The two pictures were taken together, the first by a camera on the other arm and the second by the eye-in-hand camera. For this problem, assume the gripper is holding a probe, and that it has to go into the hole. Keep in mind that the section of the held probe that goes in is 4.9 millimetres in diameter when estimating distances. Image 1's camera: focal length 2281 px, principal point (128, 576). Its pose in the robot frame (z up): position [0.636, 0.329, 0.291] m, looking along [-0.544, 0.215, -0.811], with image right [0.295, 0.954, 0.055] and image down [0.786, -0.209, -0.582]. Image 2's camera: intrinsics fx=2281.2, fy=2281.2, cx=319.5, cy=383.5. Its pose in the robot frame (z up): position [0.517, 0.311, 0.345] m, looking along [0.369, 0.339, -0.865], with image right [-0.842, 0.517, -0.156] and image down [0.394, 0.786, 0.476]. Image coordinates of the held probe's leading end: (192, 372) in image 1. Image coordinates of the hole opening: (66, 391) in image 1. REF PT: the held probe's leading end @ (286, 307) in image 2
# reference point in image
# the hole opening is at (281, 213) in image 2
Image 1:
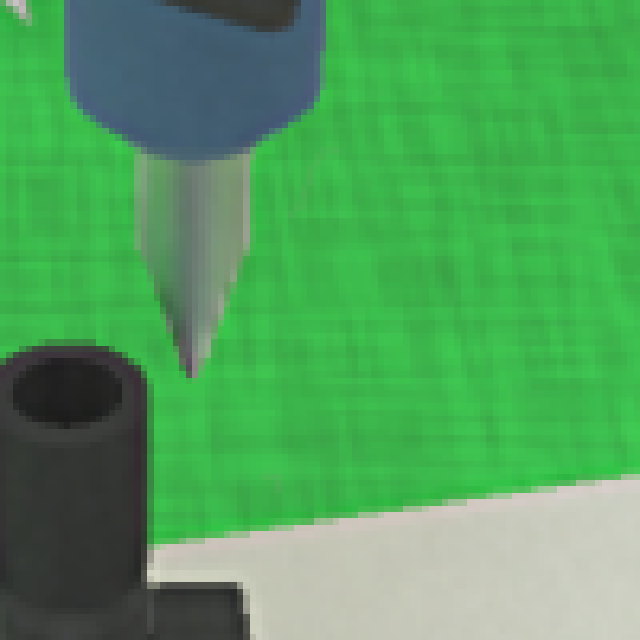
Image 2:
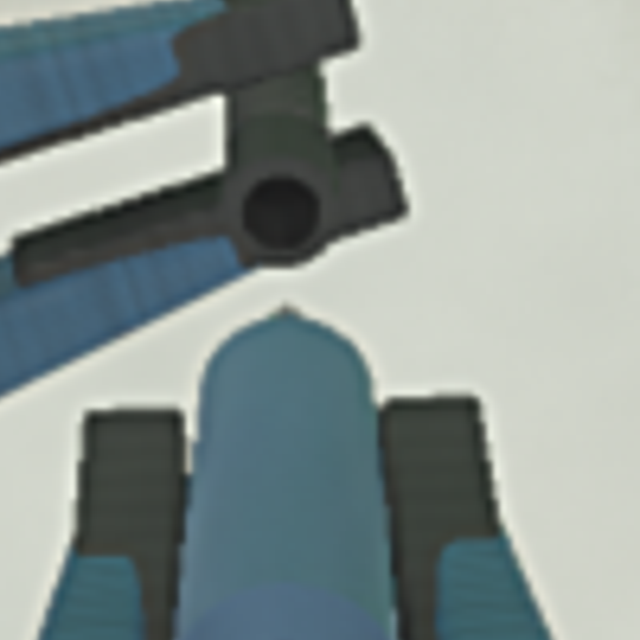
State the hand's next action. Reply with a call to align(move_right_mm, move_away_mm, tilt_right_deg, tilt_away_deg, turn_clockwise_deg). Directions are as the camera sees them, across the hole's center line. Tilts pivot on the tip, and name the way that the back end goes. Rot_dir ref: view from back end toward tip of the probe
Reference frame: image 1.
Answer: align(-5.8, 1.1, 1, 1, 0)
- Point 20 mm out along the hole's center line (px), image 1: (58, 4)
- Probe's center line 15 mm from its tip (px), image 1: (194, 87)
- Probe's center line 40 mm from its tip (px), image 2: (286, 586)
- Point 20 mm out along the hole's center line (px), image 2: (286, 324)
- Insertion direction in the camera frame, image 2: [-0.03, -0.39, 0.92]
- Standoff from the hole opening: 0.0020 m
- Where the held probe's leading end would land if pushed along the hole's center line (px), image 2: (286, 297)
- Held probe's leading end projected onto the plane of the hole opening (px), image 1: (191, 406)
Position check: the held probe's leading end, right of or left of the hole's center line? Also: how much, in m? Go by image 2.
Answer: Right, 0.0001 m
